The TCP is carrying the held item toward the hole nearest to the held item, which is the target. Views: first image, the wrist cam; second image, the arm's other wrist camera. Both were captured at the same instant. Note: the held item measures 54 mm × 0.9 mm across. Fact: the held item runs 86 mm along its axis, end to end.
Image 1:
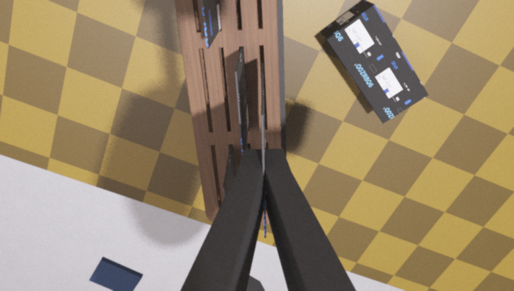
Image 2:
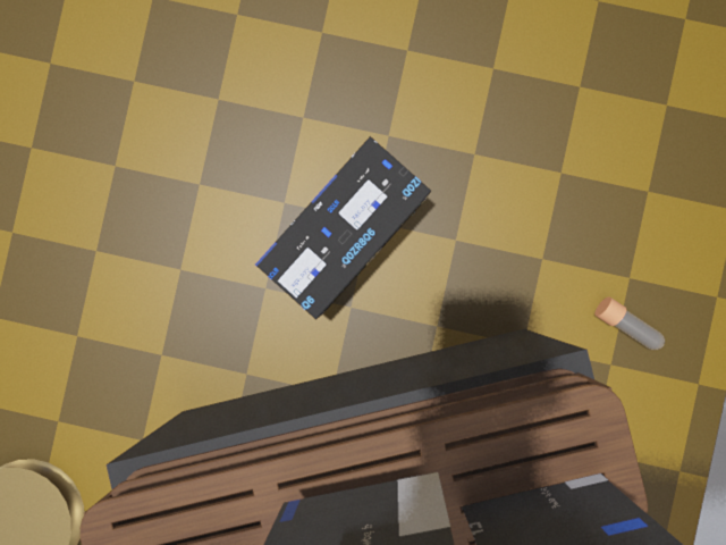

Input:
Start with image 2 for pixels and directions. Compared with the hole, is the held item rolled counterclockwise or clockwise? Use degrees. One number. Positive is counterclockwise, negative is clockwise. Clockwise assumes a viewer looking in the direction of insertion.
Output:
-1
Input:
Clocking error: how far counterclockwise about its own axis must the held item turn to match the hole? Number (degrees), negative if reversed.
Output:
1
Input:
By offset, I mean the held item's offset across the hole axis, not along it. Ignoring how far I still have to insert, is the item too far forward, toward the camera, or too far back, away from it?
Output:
It's too far forward.
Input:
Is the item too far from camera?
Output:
No
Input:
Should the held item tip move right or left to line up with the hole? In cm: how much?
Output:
Left, 0.46 cm
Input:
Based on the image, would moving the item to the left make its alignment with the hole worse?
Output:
No
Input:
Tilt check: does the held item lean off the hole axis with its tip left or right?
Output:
Right
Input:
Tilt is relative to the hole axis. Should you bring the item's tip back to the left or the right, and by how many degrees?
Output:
The left, 2°
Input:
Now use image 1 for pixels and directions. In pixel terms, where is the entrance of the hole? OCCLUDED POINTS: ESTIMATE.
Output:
[263, 89]
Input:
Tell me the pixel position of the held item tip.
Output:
[263, 108]
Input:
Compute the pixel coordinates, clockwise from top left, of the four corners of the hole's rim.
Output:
[259, 45], [263, 45], [267, 129], [263, 130]
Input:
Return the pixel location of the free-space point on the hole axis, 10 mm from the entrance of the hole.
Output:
[263, 95]
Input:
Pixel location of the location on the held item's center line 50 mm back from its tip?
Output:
[263, 142]
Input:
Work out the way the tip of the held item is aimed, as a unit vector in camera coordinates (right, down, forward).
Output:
[0.01, -0.42, 0.91]
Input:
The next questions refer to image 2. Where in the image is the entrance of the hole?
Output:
[349, 470]
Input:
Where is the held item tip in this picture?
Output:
[360, 488]
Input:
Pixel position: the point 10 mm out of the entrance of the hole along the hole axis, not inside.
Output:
[347, 480]
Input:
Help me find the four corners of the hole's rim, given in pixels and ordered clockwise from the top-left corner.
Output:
[277, 483], [419, 449], [421, 456], [278, 490]
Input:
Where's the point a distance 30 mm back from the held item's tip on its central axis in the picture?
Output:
[354, 531]
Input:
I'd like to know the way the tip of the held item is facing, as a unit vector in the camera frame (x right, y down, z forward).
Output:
[0.06, 0.00, 1.00]
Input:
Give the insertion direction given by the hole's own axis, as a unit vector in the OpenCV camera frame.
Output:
[0.02, 0.01, 1.00]
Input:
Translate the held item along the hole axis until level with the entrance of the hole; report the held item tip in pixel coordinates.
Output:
[361, 468]
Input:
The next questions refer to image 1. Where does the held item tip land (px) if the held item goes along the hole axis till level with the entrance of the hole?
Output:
[263, 97]
